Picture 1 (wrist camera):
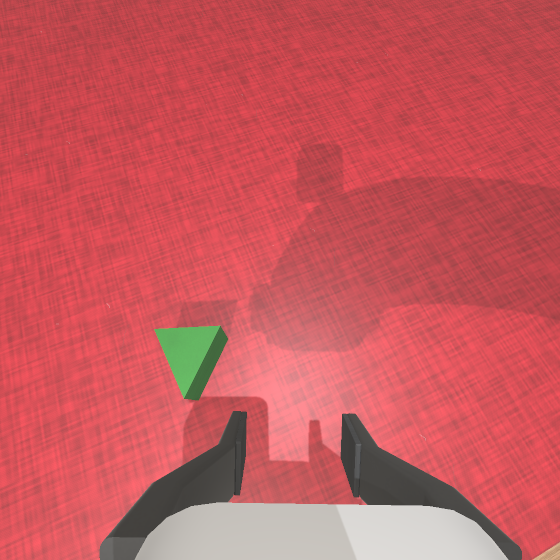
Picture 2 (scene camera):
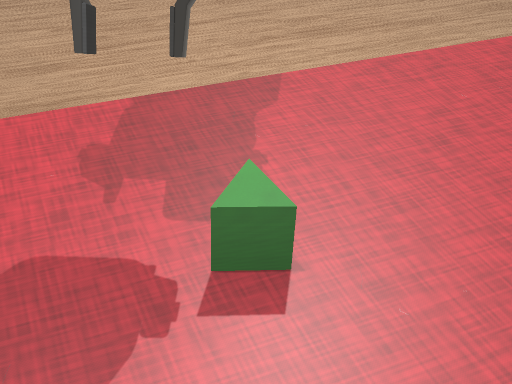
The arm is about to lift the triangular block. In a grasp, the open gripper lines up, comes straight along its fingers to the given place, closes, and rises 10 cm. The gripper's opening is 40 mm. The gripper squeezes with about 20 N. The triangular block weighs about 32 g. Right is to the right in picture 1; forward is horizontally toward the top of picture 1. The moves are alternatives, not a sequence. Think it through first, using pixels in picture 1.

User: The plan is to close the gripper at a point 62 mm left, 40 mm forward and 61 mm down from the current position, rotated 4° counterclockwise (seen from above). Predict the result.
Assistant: Open fingertips: (158, 359) and (221, 357)
Their height above the table: 30 mm
Way in: clear.
The fingers overlap it by 17 mm from their tips.
Width at the pads: 31 mm
Once gripped, the pads press on it about 25° from head-on.
Weight: about 32 g
Center of mass: (193, 355)
The pads can hold that.
Answer: It's held firmly, and lifts cleanly.

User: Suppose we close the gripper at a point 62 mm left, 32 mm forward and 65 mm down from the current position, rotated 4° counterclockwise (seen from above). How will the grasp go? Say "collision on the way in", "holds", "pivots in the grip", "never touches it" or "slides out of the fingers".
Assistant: Open fingertips: (157, 373) and (221, 370)
Their height above the table: 26 mm
Way in: clear.
The fingers overlap it by 21 mm from their tips.
Width at the pads: 23 mm
Once gripped, the pads press on it about 25° from head-on.
Weight: about 32 g
Center of mass: (193, 355)
The pads can hold that.
Answer: holds
